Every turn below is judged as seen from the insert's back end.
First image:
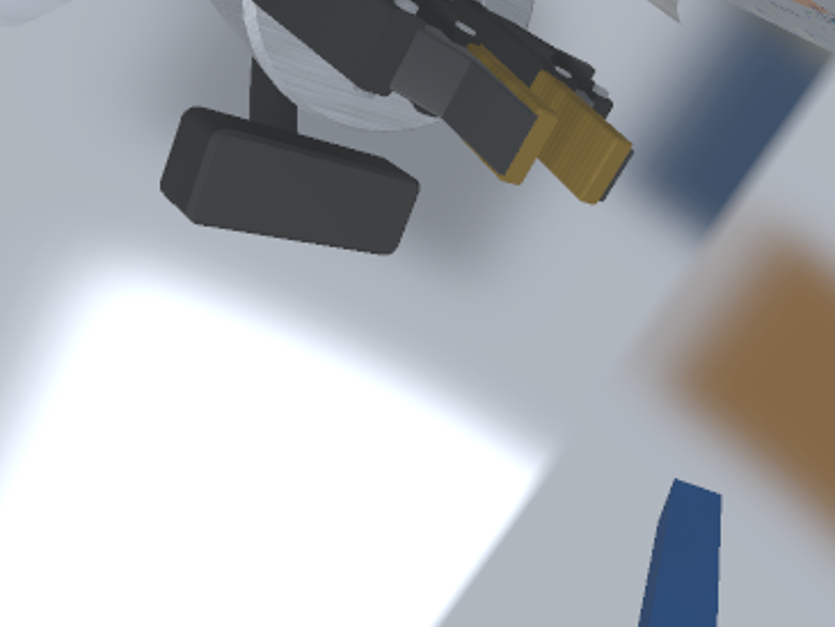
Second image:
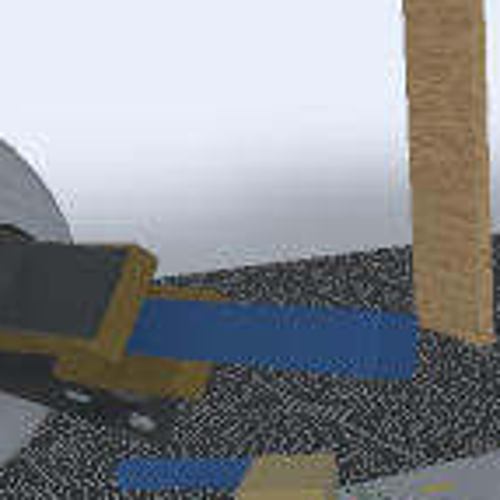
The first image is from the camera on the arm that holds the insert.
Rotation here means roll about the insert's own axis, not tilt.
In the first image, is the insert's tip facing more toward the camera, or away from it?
Away
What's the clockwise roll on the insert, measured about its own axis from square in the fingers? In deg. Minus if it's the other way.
19
